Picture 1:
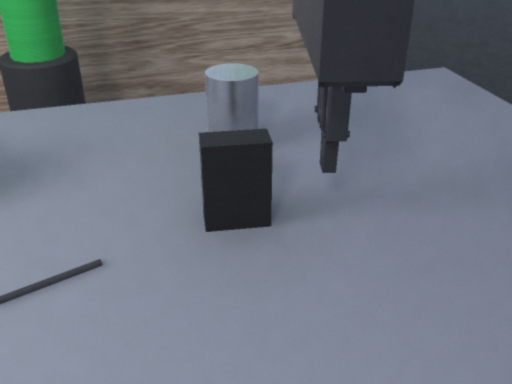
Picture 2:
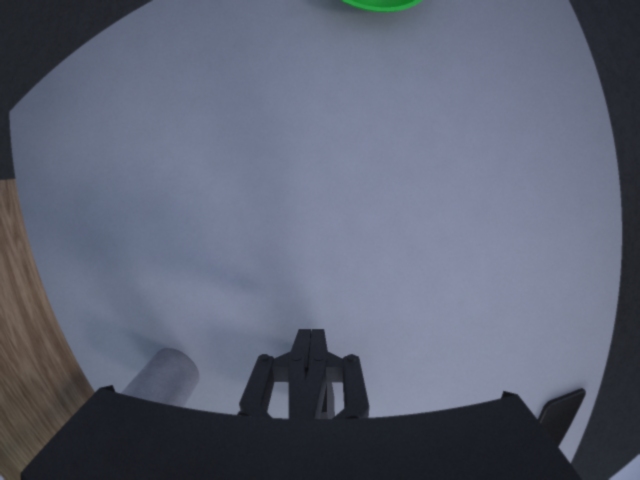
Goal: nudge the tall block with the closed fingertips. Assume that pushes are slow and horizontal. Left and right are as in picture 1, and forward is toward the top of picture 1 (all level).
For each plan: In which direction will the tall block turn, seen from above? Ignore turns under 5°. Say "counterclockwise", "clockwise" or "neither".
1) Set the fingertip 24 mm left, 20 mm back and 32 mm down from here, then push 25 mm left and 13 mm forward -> counterclockwise
